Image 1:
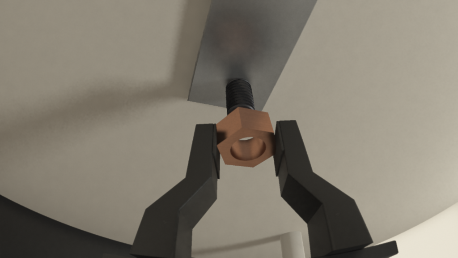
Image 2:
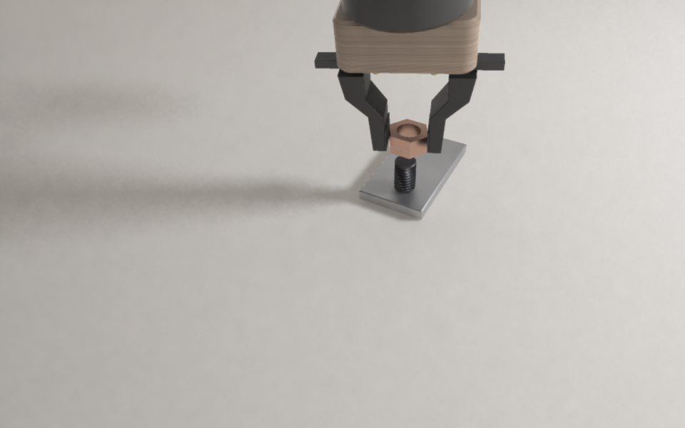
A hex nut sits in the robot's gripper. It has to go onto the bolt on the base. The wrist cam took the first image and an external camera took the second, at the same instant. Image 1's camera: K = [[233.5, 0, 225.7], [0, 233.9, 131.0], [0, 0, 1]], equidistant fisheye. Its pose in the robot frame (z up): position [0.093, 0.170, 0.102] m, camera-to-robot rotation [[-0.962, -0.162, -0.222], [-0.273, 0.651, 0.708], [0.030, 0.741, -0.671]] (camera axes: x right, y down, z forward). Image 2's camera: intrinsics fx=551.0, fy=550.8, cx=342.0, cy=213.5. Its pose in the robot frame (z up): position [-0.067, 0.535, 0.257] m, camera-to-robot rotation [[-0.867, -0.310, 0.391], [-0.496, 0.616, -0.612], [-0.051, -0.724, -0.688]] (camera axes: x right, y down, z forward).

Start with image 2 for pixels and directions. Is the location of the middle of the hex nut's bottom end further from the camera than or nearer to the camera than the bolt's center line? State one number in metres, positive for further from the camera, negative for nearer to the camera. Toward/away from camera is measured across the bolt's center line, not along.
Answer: 0.0017

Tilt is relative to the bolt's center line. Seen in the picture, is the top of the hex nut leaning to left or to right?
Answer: right

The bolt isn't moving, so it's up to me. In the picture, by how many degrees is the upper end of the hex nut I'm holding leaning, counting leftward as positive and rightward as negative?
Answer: -2.6°

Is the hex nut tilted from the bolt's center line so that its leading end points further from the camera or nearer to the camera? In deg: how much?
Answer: 2.2° nearer
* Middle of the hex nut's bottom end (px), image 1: (244,128)
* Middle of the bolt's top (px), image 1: (241,116)
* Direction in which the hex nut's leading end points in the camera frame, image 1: [-0.07, -0.71, 0.70]
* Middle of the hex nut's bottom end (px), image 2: (407,146)
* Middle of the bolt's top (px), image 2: (405,160)
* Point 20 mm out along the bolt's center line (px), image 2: (406,137)
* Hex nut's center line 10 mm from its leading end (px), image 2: (408,134)
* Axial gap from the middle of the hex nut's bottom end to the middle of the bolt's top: 0.0109 m
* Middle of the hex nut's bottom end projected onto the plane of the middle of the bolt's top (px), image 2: (406,159)
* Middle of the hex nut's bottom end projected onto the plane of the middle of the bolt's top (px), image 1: (242,113)

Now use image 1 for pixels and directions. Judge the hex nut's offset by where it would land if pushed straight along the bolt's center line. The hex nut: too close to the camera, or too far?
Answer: Too close

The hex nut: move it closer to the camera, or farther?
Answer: Farther

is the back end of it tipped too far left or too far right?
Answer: right

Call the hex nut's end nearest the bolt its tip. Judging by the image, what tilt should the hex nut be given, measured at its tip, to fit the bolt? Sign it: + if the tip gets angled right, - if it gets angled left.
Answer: 2.6°

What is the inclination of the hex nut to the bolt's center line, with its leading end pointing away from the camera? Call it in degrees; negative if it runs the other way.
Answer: 2.2
